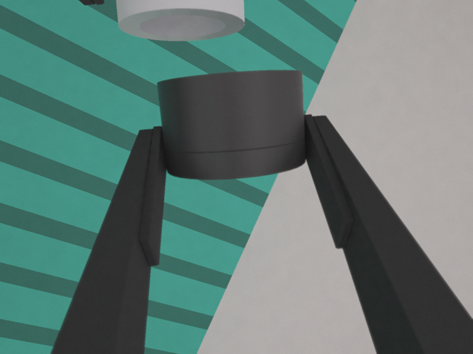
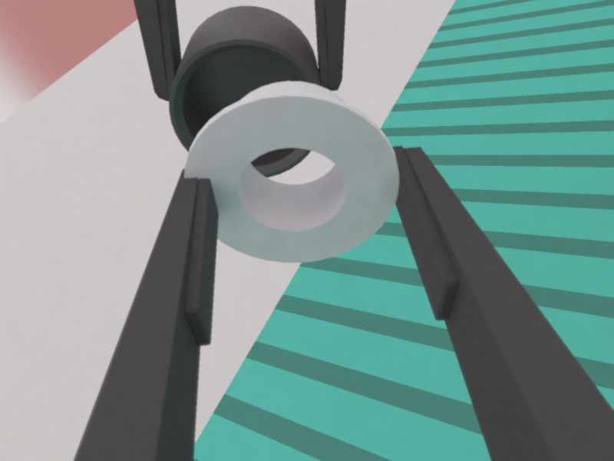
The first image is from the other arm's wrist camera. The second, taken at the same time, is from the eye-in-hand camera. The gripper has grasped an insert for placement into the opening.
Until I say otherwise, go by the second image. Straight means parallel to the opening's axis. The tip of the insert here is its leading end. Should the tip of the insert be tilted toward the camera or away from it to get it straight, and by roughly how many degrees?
Away from the camera, 2°
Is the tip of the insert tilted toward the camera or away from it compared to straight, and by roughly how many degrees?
Toward the camera, 2°
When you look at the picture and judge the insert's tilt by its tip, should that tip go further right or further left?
The tip should go further left.
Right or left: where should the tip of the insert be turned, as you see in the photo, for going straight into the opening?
left
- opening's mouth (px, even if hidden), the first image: (229, 78)
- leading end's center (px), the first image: (183, 27)
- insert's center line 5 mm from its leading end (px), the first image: (181, 8)
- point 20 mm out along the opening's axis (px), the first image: (223, 2)
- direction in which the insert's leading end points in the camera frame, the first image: [0.05, 0.99, 0.16]
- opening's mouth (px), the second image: (247, 117)
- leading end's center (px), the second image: (293, 146)
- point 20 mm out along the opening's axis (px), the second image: (243, 159)
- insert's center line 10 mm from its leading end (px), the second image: (292, 172)
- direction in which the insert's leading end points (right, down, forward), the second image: [-0.01, -0.71, 0.71]
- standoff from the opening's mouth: 14.6 mm
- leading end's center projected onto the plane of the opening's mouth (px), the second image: (291, 117)
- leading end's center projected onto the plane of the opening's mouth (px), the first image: (188, 81)
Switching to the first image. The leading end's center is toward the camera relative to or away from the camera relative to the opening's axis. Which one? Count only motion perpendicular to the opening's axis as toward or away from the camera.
away
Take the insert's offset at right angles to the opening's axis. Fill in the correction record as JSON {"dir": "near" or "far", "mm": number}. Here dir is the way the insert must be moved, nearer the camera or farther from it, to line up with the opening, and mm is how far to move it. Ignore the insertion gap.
{"dir": "near", "mm": 1.0}
